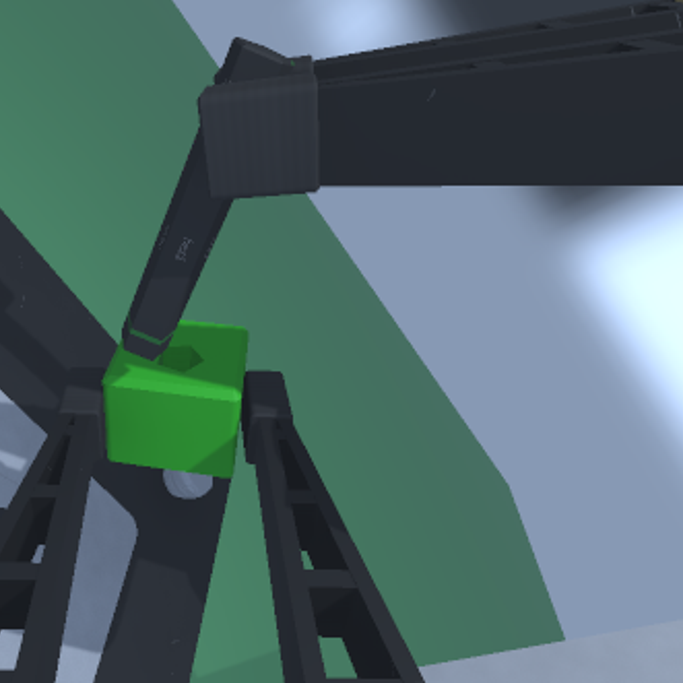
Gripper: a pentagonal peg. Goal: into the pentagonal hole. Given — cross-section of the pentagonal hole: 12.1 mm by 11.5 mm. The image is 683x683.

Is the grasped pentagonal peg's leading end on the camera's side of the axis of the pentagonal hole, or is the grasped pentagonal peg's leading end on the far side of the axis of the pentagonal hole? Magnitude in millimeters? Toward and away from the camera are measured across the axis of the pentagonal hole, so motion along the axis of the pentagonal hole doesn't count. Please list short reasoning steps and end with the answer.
Tip at (142, 344), pentagonal hole at (179, 357)
Gap along the axis ≈ 12.4 mm
Pushed straight in, it lands at (142, 387)
Its miss has a component of 30.2 px towards the camera
Scale that way ≈ 2.48 px/mm
Offset = 30.2 / 2.48 = 12.2 mm
Answer: 12.2 mm to the camera's side
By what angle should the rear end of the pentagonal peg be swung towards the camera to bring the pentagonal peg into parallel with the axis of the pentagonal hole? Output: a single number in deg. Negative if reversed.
-2
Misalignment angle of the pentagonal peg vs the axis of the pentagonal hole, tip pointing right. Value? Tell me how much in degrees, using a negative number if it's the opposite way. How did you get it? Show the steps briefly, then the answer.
Tip at (142, 344)
50 mm back along its center line: (228, 135)
If it were straight, that would be at (137, 116)
The difference has a component of 91.0 px right
At about 5.56 px/mm, that's 91.0 / 5.56 = 16.4 mm
Its rear end leans asin(16.4 / 50) = 19° that way, so its tip points left
Answer: -19
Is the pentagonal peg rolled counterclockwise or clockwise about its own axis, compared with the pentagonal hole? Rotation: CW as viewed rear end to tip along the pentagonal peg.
counterclockwise
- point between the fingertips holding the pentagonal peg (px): (214, 128)
